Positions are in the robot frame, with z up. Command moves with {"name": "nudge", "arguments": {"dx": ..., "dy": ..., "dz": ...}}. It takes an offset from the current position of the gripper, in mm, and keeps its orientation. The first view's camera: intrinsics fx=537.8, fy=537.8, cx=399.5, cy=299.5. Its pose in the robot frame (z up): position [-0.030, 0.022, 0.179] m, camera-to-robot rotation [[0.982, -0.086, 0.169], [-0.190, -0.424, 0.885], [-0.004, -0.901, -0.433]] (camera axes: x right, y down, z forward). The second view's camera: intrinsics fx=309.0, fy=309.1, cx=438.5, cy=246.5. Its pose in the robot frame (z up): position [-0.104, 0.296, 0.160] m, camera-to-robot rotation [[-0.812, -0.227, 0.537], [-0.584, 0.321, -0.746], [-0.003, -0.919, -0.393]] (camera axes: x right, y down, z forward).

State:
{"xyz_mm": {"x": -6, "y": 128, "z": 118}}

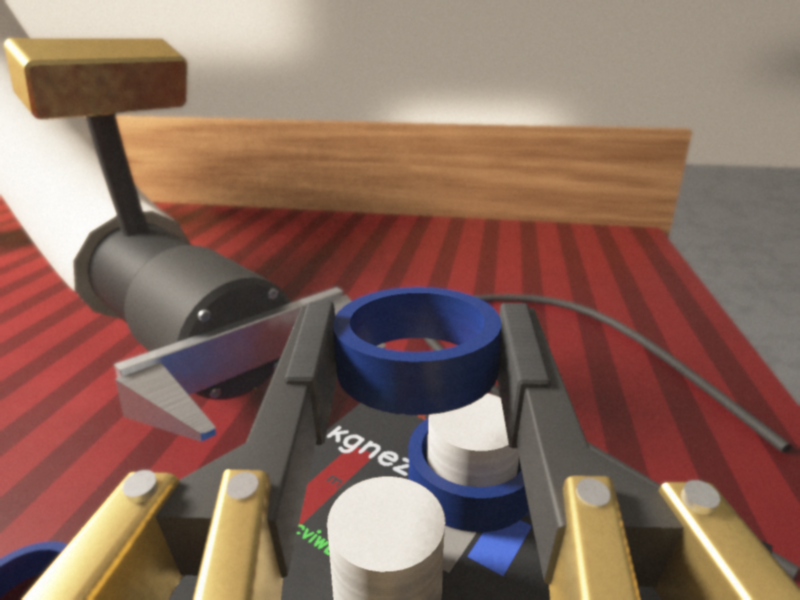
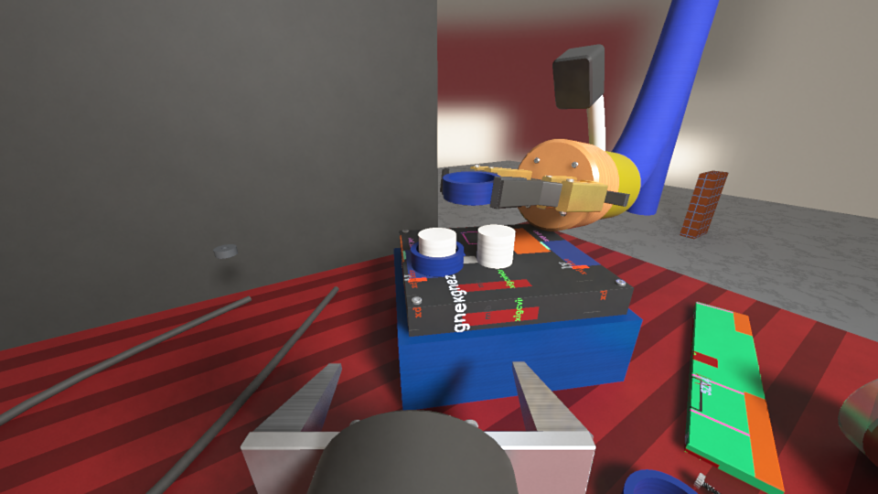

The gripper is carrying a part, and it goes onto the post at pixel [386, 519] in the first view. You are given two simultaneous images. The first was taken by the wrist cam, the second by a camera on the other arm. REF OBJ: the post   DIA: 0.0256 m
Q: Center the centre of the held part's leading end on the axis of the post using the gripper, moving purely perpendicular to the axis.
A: {"name": "nudge", "arguments": {"dx": -11, "dy": -18, "dz": 0}}
